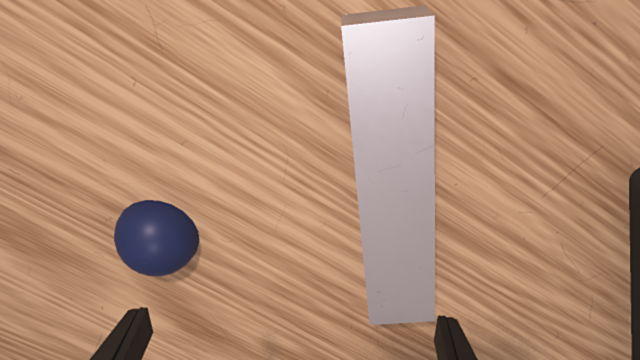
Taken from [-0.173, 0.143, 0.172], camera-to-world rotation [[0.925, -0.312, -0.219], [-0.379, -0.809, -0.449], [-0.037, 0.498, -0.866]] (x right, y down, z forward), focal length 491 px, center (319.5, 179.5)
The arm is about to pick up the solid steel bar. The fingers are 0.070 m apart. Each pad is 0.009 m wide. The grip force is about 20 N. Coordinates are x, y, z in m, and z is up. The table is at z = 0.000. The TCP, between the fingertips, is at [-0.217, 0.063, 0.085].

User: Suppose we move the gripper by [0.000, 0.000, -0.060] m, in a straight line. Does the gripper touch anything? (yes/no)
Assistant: no
